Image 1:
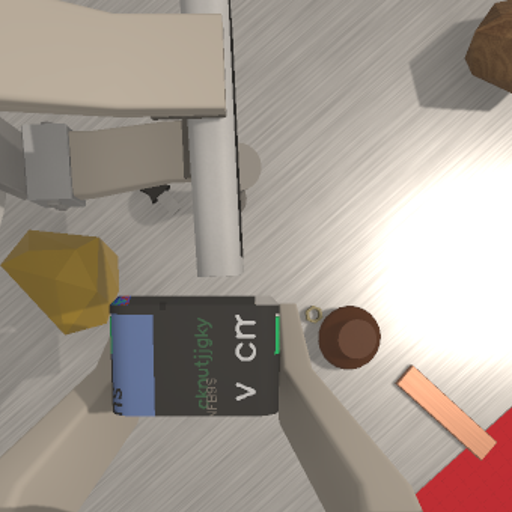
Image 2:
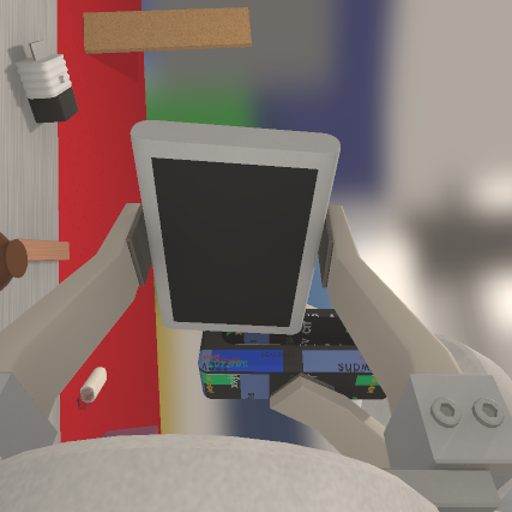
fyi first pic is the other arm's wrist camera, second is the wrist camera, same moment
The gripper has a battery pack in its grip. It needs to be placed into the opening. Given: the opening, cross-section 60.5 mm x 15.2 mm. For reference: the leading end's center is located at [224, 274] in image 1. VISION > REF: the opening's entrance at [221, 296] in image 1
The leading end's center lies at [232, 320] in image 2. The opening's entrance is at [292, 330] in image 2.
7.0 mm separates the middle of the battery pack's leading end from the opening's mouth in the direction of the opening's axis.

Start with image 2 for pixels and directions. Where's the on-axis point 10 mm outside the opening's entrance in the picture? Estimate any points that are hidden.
[294, 314]
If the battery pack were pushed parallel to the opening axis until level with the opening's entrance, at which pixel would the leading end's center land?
[233, 330]
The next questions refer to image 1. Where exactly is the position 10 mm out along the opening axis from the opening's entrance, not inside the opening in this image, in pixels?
[220, 258]
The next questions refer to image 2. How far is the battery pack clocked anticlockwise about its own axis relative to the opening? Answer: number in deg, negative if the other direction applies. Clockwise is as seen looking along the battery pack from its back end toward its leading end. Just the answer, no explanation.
0
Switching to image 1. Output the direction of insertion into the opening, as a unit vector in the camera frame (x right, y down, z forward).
[0.00, 0.99, 0.12]
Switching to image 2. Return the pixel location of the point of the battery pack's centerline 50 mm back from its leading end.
[235, 226]
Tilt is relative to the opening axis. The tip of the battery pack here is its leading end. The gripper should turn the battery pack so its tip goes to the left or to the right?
So the tip goes to the right.
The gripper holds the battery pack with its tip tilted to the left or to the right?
The tip is tilted to the left.
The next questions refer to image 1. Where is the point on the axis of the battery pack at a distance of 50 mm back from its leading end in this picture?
[214, 101]
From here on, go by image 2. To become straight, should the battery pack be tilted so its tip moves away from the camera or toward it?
It should be tilted so its tip moves toward the camera.
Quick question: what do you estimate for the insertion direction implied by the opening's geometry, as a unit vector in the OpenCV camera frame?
[-0.02, 0.77, 0.64]
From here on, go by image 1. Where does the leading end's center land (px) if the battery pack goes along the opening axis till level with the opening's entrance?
[224, 297]
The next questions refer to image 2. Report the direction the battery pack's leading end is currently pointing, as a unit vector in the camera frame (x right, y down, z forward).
[-0.08, 0.74, 0.67]
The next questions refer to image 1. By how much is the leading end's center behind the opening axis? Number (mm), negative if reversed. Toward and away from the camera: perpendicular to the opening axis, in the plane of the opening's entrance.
25.0
